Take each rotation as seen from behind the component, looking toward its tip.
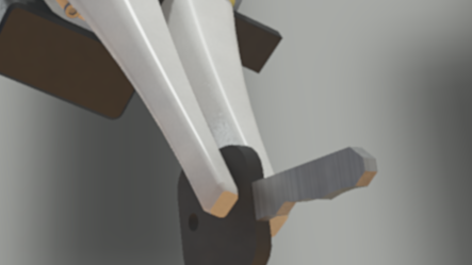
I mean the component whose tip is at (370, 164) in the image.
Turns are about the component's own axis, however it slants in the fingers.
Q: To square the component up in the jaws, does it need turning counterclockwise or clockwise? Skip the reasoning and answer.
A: Counterclockwise
